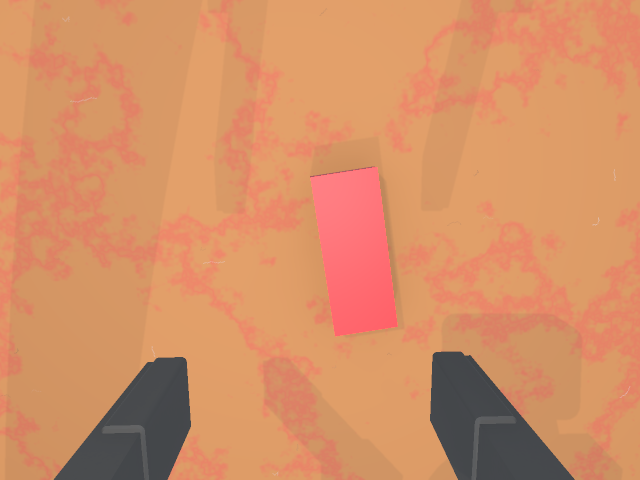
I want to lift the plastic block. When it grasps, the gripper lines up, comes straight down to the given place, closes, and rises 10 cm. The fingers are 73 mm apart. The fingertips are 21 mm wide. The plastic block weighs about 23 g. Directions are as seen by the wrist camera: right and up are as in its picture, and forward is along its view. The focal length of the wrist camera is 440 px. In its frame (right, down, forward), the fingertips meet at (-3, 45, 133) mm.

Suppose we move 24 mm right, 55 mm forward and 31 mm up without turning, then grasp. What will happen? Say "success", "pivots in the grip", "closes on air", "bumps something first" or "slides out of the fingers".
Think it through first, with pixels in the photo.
Open fingertips: (282, 276) and (453, 273)
Their height above the table: 7 mm
Way in: clear.
The fingers overlap it by 7 mm from their tips.
Width at the pads: 29 mm
Once gripped, the pads press on it head-on.
Weight: about 23 g
Center of mass: (353, 251), 10 mm horizontally from the middle of where it's gripped
The pads can hold that.
Answer: success

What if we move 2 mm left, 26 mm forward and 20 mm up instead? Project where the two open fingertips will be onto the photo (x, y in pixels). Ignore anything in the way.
(204, 311) and (406, 307)
